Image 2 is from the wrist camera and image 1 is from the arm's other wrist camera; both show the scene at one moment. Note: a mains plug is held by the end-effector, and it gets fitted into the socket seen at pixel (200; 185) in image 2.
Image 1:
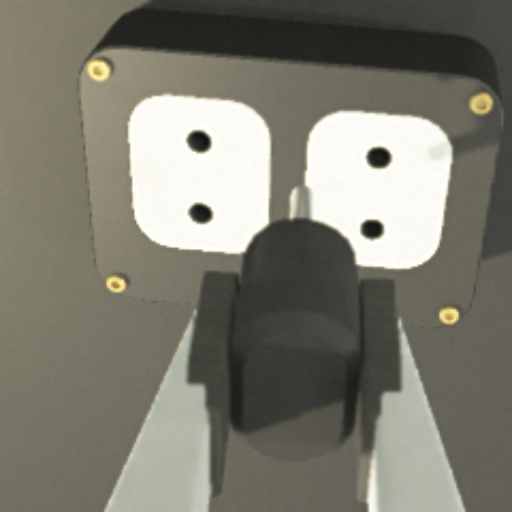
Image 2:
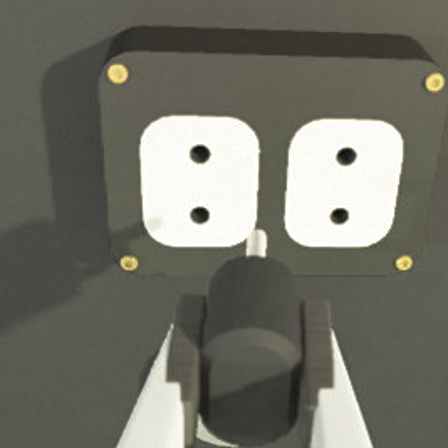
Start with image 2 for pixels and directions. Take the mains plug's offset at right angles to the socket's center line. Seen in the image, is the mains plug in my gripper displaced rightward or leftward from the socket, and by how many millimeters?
Rightward, 13.3 mm
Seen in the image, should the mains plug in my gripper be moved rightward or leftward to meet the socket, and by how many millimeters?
Leftward, 13.3 mm
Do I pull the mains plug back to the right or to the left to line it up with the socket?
left
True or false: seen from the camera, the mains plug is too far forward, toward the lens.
False
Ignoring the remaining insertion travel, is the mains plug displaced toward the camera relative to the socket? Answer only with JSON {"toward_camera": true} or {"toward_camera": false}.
{"toward_camera": false}
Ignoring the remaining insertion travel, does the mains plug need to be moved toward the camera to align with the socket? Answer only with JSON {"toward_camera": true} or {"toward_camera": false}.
{"toward_camera": true}
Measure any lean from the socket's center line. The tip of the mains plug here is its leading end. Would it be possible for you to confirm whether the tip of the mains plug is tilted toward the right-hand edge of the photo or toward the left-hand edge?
It is tilted toward the right-hand edge.
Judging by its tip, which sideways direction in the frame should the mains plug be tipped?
Left
